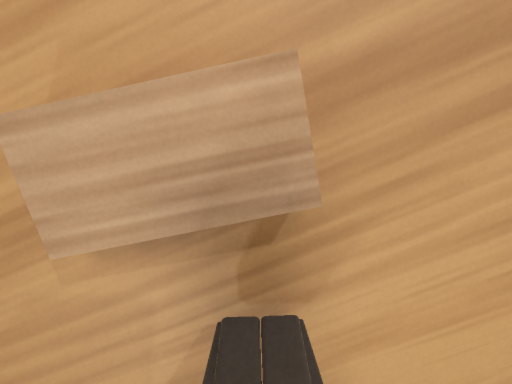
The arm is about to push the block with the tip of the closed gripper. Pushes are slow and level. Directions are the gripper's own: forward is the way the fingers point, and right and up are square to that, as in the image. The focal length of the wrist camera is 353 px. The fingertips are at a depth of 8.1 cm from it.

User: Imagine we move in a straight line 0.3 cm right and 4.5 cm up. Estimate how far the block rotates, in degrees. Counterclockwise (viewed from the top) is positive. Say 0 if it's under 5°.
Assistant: 37

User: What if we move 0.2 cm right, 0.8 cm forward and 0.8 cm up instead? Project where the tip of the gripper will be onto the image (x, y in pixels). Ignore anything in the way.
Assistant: (266, 287)
